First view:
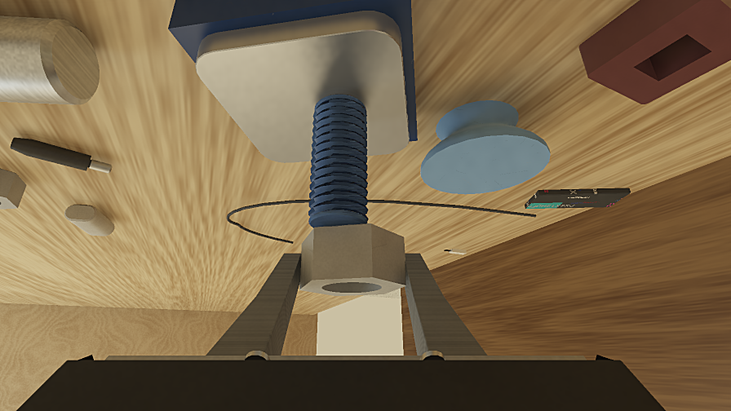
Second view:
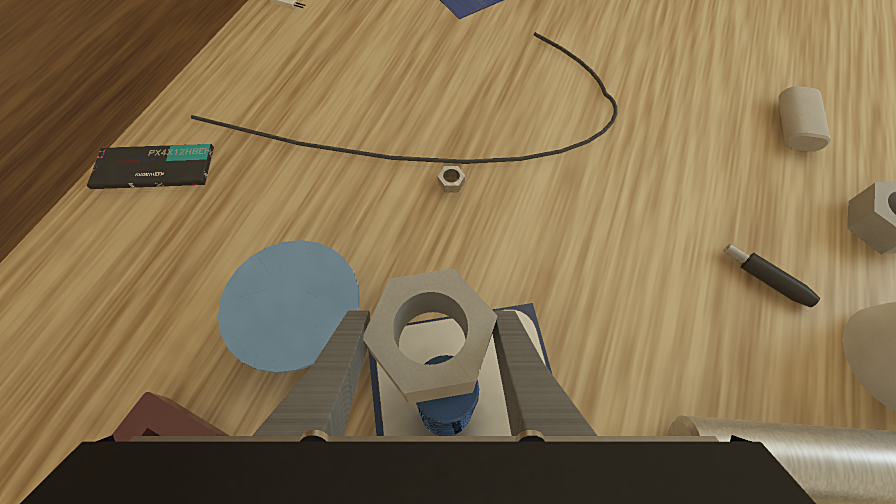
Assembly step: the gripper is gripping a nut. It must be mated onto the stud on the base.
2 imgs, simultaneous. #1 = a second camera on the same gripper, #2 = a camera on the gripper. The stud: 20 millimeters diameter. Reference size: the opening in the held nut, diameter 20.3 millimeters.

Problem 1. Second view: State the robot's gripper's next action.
Shift the nut 4.2 mm right and 12.5 mm toward the bottom of the picture. Then slide it straight on.
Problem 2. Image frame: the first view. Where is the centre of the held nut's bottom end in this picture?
(351, 239)
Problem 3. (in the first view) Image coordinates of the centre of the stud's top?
(338, 224)
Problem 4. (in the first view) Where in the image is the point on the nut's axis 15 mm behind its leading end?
(351, 282)
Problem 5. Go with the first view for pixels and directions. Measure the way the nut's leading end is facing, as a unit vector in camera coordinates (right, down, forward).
[-0.01, -0.92, 0.39]
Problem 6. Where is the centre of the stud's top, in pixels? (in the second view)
(446, 387)
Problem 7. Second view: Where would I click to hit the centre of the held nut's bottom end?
(432, 344)
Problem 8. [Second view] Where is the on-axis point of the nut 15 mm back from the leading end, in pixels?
(430, 329)
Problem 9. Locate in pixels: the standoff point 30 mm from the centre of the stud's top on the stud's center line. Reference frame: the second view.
(446, 363)
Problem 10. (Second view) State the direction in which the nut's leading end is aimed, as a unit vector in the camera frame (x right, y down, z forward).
[0.01, 0.46, 0.89]
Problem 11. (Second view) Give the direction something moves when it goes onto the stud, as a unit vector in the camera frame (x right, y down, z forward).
[0.01, 0.46, 0.89]
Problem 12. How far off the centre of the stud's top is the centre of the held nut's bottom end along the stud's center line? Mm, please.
1.2 mm
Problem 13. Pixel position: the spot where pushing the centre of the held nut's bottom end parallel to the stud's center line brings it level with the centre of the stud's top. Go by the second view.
(432, 345)
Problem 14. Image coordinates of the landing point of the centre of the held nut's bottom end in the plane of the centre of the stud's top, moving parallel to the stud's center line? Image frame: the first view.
(351, 236)
